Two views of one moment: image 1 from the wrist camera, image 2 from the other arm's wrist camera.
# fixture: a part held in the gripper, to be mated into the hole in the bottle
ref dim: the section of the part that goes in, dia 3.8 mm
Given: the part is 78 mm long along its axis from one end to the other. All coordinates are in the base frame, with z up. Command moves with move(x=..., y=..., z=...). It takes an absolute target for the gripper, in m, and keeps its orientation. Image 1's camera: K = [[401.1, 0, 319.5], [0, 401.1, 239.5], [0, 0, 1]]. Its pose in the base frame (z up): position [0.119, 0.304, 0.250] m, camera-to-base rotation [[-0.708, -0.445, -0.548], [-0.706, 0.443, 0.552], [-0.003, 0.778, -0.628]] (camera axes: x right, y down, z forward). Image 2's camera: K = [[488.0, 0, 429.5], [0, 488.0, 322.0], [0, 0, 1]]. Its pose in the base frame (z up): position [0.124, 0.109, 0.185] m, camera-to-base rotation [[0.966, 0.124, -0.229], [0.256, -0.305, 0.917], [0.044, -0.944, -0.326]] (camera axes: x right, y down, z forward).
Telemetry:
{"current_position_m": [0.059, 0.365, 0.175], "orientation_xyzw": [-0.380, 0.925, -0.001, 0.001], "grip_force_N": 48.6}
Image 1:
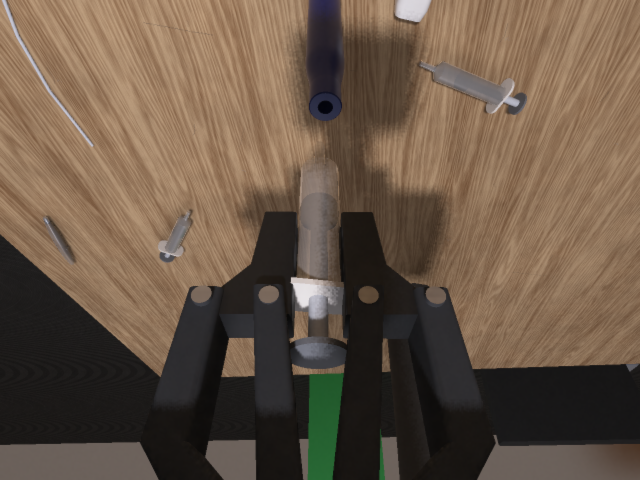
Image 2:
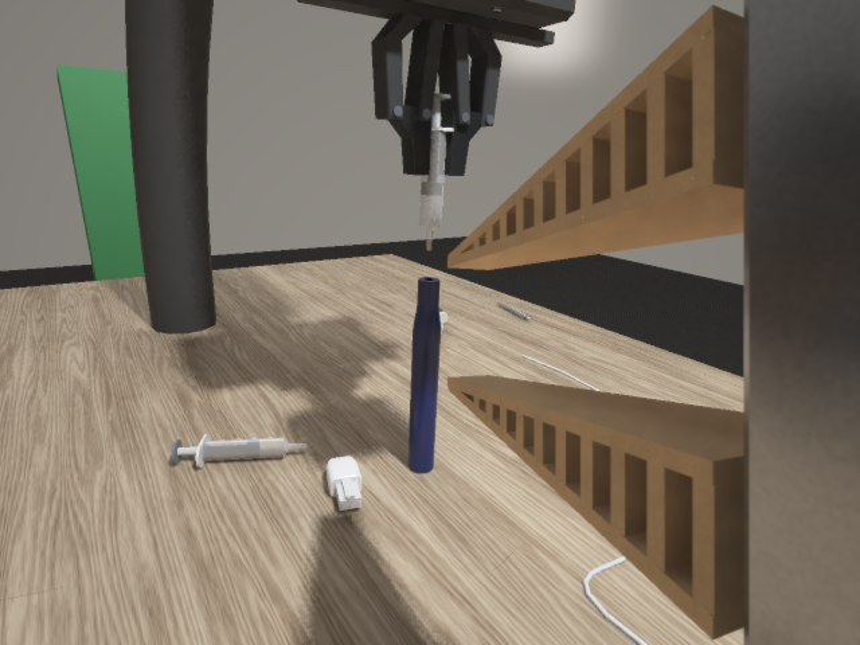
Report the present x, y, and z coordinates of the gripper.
[0.059, 0.365, 0.175]
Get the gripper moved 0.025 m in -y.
move(x=0.059, y=0.340, z=0.175)
